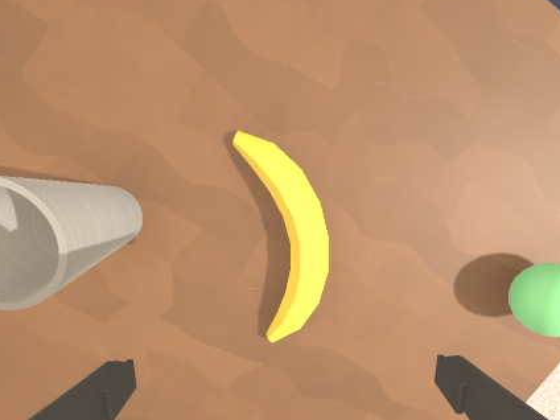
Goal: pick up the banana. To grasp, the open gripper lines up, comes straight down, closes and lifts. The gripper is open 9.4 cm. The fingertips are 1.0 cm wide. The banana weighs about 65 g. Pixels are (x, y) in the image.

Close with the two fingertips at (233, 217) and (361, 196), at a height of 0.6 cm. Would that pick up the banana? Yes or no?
Yes
